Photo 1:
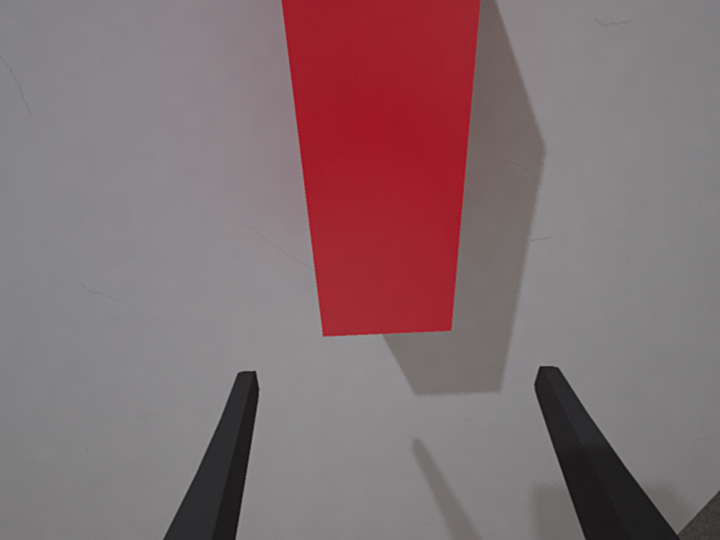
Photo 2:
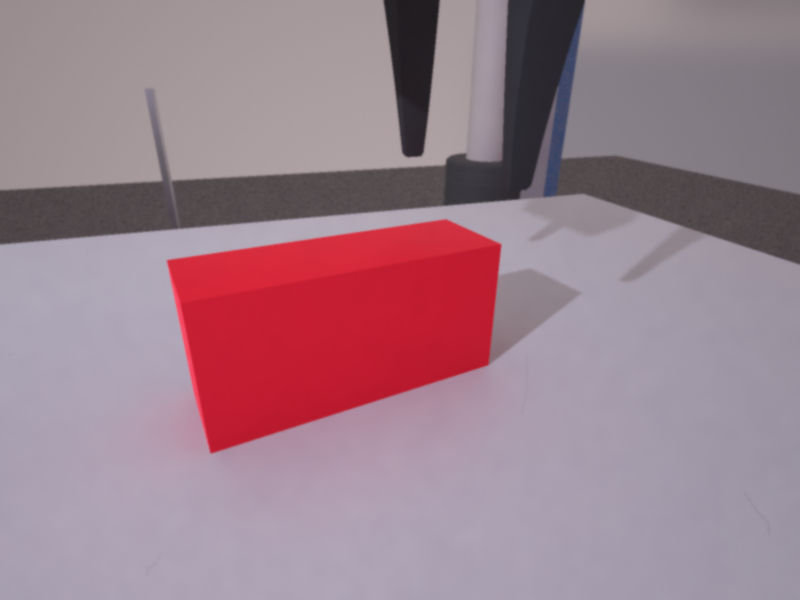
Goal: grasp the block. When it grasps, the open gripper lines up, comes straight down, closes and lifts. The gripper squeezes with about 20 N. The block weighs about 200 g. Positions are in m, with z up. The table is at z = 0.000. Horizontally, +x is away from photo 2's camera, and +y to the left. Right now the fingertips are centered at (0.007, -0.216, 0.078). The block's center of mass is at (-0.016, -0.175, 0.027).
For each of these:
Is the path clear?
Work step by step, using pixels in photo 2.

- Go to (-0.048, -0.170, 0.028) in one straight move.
Path of the gripper's tip: (456, 170) to (320, 359)
Height above the table: 0.078 m to 0.028 m
After 0.053 m, a finger hits the block at (354, 232).
Answer: No.
